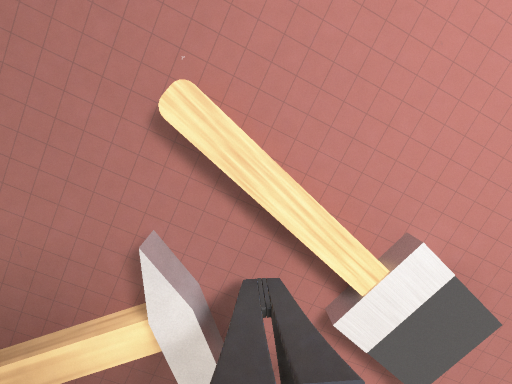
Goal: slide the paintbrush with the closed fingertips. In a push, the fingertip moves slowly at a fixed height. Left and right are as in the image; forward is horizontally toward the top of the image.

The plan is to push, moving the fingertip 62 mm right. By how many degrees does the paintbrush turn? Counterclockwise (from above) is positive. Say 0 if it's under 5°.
0

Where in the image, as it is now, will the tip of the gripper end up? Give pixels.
(382, 277)

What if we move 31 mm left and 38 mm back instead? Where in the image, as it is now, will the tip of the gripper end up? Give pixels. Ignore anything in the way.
(200, 349)

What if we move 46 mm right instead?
(352, 278)
